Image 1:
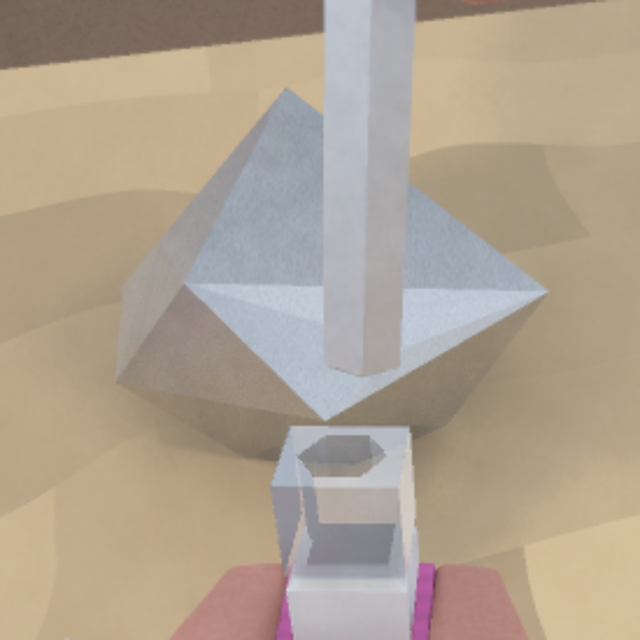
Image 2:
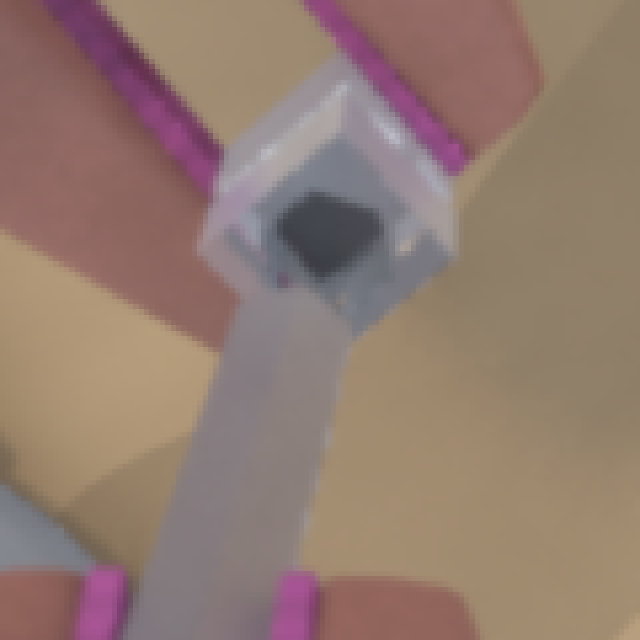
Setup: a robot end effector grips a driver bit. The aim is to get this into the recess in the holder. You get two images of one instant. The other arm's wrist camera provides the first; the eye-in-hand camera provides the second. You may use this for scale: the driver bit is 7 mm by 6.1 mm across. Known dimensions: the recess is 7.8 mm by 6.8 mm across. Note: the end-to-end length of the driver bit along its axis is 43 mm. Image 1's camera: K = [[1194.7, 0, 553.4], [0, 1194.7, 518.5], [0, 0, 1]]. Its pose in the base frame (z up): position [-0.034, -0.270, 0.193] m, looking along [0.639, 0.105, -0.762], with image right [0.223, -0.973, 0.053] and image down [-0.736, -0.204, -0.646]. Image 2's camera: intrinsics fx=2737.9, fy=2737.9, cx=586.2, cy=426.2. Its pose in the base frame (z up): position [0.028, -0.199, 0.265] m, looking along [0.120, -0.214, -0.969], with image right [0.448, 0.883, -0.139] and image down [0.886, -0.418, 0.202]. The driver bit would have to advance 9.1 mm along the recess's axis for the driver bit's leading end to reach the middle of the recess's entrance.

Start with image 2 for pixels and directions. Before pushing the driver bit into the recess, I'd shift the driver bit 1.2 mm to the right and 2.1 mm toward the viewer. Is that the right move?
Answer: No. Swing the driver bit's back end 3° to the right and 5° toward the viewer, pivoting on its leading end. Twist it 22° anticlockwise, as seen from its back end. Then make that move, and push it straight in.
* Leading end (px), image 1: (361, 359)
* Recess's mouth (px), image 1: (342, 455)
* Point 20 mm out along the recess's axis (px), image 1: (318, 234)
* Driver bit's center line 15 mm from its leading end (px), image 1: (365, 181)
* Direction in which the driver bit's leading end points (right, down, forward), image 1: [-0.11, 0.81, 0.57]
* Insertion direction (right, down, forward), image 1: [-0.01, 0.81, 0.58]
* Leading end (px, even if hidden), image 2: (291, 340)
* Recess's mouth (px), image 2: (326, 255)
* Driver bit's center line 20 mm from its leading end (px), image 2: (240, 512)
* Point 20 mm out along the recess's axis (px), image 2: (310, 377)
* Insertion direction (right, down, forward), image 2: [-0.05, -0.36, 0.93]
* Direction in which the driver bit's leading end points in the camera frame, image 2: [0.02, -0.43, 0.90]
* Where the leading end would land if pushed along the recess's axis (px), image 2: (300, 286)
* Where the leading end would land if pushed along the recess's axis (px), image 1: (370, 453)
